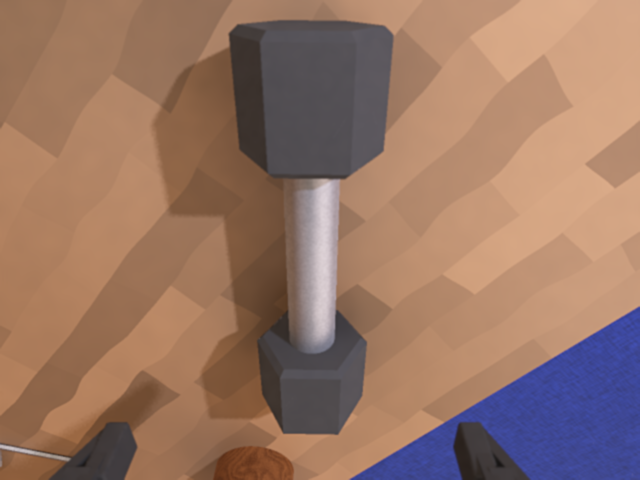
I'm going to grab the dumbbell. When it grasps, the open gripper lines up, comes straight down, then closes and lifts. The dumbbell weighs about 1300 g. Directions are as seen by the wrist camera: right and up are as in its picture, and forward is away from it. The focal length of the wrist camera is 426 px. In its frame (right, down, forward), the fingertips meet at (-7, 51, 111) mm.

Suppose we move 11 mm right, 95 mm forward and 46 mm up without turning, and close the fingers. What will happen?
It's held firmly, and lifts cleanly.

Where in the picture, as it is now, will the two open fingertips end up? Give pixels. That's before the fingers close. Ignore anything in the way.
(242, 251) and (415, 249)

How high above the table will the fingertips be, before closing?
20 mm
